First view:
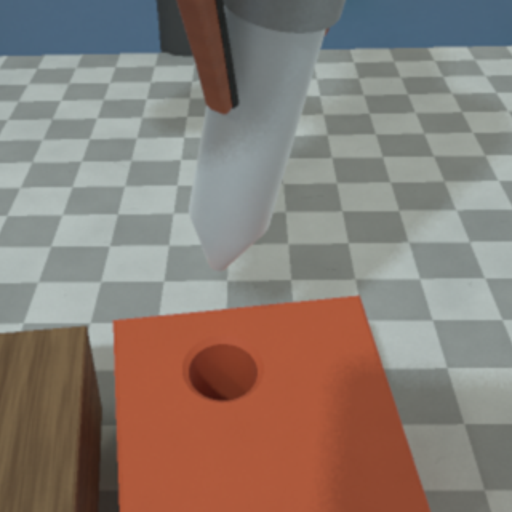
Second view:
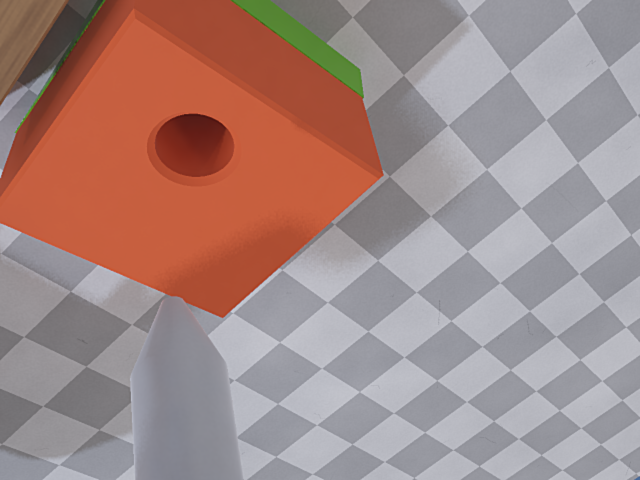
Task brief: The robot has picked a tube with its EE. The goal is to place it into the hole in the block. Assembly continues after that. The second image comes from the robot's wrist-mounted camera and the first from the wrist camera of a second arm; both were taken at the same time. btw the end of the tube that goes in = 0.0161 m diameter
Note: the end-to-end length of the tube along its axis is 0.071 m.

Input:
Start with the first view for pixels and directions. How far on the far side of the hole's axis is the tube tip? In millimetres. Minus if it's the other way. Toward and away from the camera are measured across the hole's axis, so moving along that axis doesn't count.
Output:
-3.7
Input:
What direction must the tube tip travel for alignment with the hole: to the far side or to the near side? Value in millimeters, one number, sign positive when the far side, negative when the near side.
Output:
3.7
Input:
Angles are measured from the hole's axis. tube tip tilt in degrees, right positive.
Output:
-10
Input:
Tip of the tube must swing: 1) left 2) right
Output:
2
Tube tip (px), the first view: (218, 263)
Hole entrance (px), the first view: (223, 367)
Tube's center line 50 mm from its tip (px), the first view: (266, 52)
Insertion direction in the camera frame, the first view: [0.01, 0.66, 0.75]
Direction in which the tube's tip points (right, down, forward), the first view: [-0.16, 0.65, 0.74]
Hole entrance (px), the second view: (194, 150)
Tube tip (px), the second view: (172, 302)
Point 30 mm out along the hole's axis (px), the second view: (191, 245)
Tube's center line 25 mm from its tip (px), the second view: (185, 433)
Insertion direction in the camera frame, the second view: [-0.11, -0.70, 0.70]
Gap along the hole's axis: 42.5 mm
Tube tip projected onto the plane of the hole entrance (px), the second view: (181, 158)
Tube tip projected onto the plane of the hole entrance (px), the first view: (220, 380)
